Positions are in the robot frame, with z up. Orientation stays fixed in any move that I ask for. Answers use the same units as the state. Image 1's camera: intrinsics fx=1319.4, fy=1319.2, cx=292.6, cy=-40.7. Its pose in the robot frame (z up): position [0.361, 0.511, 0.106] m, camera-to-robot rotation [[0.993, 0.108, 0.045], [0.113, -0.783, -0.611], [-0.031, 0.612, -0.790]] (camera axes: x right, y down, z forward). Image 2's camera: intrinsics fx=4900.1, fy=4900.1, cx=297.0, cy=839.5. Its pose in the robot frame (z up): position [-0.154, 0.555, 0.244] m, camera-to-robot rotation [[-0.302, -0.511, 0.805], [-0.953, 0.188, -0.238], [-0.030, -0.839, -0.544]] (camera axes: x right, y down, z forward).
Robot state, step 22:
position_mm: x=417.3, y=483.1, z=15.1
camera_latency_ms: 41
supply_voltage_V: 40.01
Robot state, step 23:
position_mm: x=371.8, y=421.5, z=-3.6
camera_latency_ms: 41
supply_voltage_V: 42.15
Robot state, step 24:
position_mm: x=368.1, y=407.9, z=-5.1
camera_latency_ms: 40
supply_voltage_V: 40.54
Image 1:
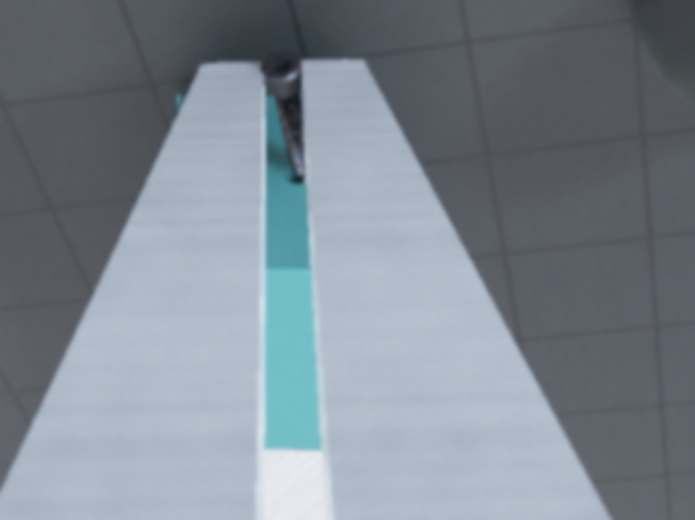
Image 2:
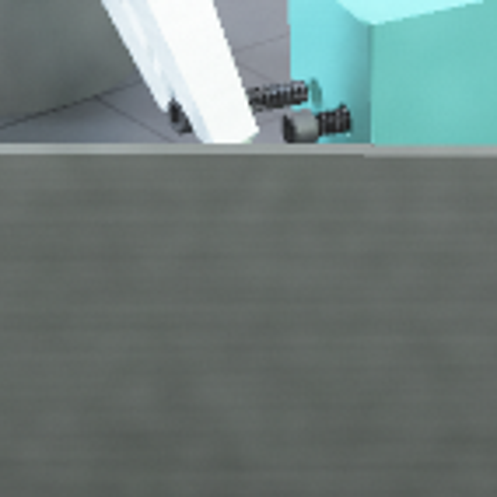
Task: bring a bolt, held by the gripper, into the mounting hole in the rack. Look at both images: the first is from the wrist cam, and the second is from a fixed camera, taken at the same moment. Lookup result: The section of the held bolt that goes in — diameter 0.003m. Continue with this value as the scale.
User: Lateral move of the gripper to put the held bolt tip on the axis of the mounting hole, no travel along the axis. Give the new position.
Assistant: x=367.5, y=407.8, z=-5.6
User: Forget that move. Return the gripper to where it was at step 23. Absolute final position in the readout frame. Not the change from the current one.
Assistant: x=371.8, y=421.5, z=-3.6
